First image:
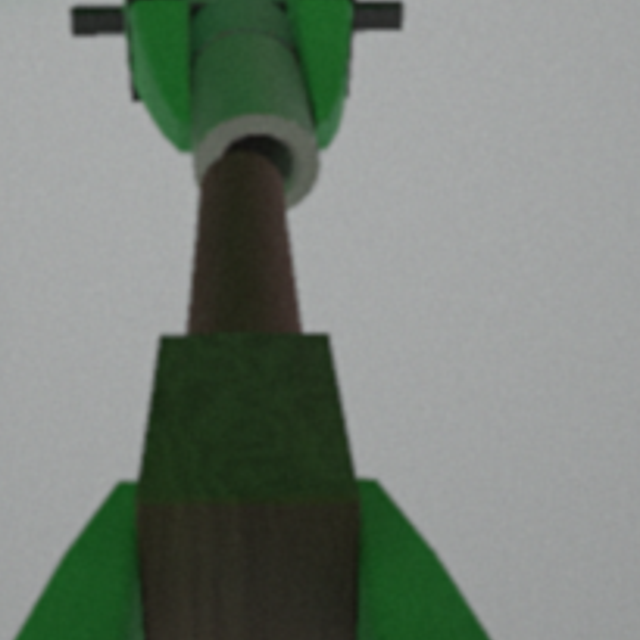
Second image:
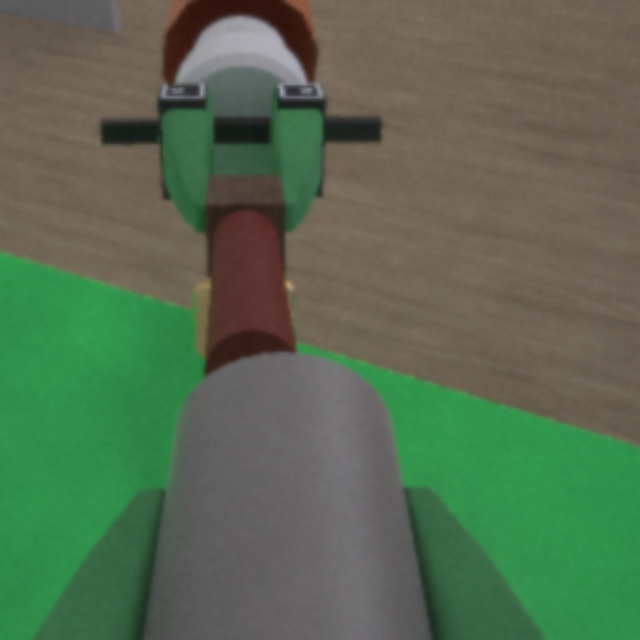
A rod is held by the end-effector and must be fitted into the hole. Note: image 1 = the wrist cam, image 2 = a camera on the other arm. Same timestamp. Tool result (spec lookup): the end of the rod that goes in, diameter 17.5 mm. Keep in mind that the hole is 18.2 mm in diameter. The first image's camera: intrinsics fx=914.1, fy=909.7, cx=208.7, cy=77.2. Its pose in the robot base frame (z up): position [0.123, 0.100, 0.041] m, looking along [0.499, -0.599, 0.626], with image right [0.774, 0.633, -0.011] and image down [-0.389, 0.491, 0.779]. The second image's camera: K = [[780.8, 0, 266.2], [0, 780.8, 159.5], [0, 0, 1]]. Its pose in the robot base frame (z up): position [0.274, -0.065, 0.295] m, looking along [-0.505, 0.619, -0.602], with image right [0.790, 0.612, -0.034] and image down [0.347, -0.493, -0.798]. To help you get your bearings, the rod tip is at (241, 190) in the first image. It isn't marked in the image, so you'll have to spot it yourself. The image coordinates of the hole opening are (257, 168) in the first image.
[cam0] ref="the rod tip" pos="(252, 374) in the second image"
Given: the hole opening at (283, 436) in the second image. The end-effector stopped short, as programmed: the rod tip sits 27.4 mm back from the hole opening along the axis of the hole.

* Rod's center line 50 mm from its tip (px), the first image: (243, 313)
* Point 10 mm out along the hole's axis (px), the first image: (260, 192)
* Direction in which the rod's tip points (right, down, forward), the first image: [0.03, -0.26, 0.96]
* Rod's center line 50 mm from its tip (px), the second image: (247, 272)
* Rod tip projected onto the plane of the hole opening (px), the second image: (247, 498)
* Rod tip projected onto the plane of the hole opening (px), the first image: (234, 124)
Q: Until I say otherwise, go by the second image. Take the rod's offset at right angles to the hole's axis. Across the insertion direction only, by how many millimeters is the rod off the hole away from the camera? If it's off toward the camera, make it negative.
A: +12.7 mm
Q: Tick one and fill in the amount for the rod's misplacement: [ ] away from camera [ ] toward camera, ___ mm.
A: Away from camera, 12.7 mm
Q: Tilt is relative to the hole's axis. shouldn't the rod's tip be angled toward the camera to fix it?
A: no
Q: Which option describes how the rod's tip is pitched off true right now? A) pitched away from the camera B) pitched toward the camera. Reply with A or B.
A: B
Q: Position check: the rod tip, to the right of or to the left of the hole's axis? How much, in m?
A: Left, 0.0052 m
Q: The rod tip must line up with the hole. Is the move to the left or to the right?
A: Right
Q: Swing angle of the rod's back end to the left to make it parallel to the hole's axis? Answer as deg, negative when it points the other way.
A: -3
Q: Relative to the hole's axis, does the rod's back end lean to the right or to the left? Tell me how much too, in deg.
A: Left, 3°
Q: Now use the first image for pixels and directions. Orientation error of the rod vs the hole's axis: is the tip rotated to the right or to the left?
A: Right
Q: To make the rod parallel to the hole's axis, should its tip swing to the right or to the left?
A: Left
